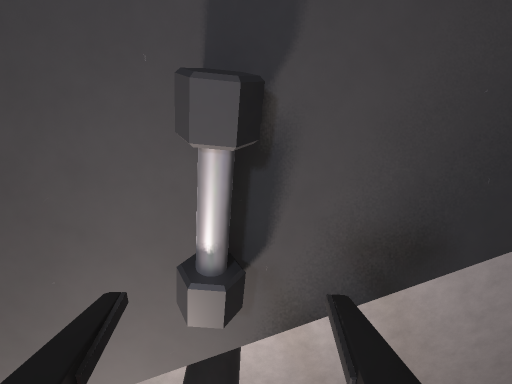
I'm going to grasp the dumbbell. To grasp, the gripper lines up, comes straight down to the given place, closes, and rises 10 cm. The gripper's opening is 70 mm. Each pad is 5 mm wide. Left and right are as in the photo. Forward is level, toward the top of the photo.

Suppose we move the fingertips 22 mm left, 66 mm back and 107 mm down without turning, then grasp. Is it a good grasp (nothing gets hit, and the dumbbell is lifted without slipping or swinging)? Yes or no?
No
